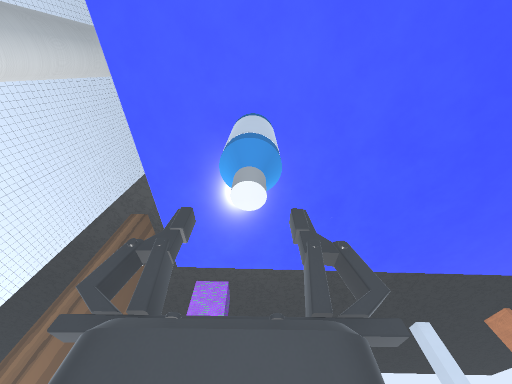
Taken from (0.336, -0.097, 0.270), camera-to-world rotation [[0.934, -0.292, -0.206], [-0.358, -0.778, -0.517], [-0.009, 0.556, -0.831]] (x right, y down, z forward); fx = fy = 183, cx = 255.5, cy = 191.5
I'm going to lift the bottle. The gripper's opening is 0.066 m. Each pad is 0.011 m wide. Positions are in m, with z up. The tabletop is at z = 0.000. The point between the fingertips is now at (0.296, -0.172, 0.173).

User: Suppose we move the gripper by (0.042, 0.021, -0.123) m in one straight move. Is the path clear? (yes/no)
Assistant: no

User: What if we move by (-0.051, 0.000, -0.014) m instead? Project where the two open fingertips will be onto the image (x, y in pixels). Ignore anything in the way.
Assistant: (145, 220) and (226, 221)

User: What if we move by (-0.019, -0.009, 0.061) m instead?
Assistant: (131, 325) and (273, 327)

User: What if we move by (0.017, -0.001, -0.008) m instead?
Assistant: (219, 202) and (311, 203)

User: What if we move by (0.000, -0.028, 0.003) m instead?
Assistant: (213, 244) and (300, 245)

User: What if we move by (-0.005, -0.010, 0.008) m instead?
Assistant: (193, 234) and (288, 235)

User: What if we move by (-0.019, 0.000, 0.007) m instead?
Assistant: (168, 228) and (264, 229)

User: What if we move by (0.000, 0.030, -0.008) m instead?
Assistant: (174, 173) and (276, 174)

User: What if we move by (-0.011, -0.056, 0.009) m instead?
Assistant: (216, 273) and (296, 274)
